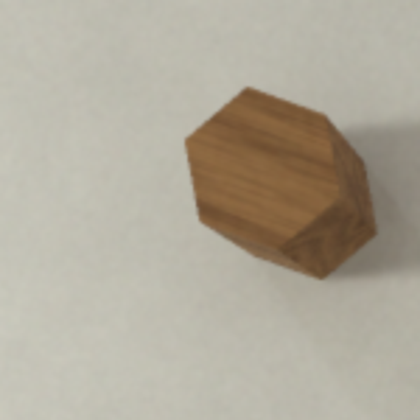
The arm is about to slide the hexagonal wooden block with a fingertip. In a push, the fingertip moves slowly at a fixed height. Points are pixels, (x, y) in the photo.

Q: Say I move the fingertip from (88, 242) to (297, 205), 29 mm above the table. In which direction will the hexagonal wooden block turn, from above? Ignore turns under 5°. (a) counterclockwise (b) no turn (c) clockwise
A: a
